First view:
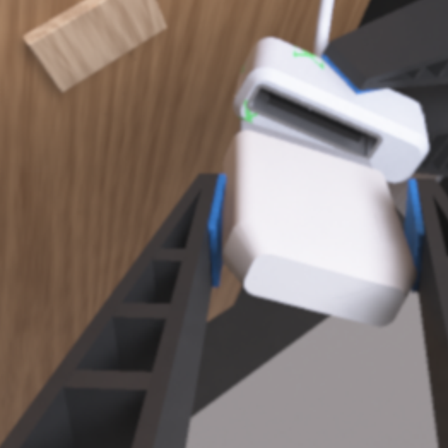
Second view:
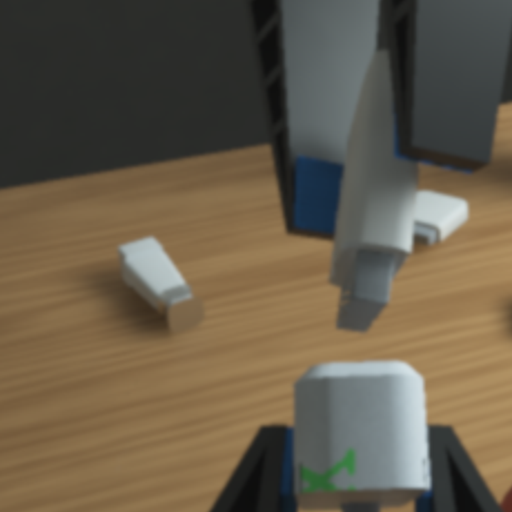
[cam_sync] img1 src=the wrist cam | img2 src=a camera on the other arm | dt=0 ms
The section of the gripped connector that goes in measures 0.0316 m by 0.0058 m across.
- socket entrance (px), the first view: [314, 122]
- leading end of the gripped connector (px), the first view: [302, 150]
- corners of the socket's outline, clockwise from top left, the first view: [260, 86], [379, 138], [366, 157], [249, 106]
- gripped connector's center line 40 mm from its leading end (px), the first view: [323, 278]
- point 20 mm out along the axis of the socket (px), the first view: [312, 178]
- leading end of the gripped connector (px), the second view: [359, 317]
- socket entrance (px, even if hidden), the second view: [356, 396]
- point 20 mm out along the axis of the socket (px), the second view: [351, 275]
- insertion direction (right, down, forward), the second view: [0.04, 0.92, -0.38]
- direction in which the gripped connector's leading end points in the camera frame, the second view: [-0.13, 0.94, -0.31]
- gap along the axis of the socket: 13.7 mm
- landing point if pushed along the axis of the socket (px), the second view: [363, 399]
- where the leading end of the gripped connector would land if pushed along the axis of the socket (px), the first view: [304, 113]
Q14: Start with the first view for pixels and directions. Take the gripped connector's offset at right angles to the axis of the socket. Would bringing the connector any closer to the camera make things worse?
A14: Yes
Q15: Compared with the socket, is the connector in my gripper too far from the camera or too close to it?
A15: It's too close to the camera.
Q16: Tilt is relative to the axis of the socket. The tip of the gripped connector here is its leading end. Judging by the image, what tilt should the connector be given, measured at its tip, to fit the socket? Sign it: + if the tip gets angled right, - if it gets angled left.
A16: 8°
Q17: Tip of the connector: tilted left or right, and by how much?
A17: Left by 8°
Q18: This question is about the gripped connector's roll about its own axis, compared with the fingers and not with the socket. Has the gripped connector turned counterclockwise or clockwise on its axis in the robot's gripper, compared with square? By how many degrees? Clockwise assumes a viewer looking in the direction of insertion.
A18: clockwise, 22 degrees
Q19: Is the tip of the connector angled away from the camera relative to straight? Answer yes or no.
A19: yes
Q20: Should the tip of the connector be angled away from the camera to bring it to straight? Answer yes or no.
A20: no
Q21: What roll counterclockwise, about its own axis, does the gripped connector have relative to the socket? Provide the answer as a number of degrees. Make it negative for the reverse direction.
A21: +4
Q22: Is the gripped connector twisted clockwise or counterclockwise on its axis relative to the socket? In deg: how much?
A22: counterclockwise, 4 degrees
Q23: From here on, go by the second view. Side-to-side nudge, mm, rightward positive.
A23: -1.0 mm
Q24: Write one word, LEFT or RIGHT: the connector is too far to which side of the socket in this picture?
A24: RIGHT
